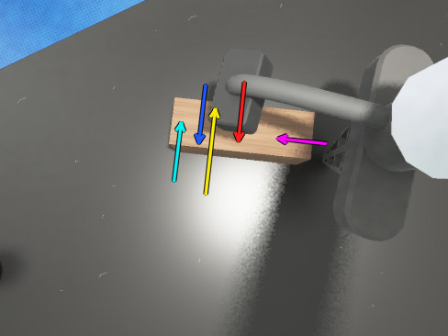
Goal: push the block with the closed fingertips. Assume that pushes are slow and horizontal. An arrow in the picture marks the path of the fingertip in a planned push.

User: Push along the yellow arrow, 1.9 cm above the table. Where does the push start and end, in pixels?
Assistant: From [205, 193] to [215, 109]

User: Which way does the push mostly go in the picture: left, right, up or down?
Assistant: up

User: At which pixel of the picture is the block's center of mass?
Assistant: [240, 133]

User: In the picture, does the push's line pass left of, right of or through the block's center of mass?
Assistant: Left of it

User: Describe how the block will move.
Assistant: It slides, and turns clockwise by about 45° (seen from above).
